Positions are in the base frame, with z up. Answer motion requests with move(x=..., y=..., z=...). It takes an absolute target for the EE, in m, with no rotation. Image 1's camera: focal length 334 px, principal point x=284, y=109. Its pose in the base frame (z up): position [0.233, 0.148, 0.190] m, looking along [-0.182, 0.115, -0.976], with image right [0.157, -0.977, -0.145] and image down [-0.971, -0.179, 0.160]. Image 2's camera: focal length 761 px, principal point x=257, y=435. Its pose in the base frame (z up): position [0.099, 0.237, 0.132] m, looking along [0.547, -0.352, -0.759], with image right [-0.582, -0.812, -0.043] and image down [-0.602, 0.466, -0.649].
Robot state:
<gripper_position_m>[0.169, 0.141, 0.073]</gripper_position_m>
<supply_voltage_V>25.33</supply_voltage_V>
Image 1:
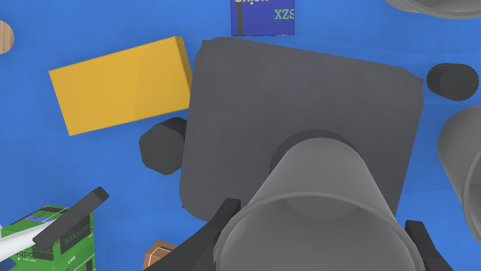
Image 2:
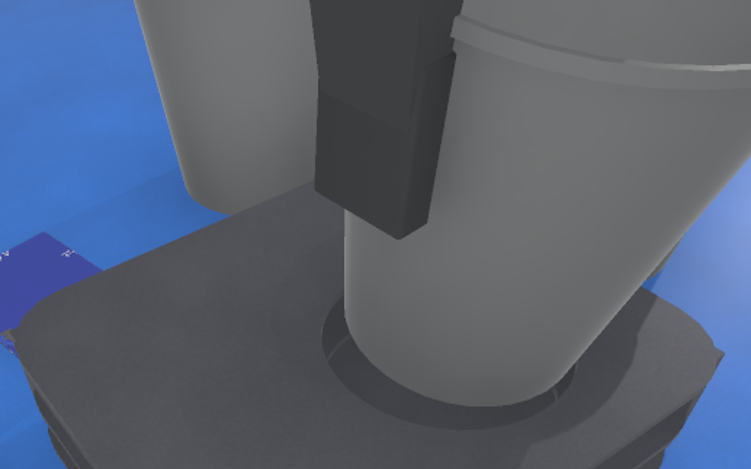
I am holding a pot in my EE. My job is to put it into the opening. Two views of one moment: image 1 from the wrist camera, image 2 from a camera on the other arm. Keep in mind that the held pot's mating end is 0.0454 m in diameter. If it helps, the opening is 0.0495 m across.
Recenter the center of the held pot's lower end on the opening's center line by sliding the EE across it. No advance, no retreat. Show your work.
Now at [0.169, 0.141, 0.073]
Move by [0.000, 0.003, 0.000]
x: 0.169 + 0.000 = 0.169
y: 0.141 + 0.003 = 0.144
z: 0.073 + 0.000 = 0.073
Answer: move(x=0.169, y=0.144, z=0.073)
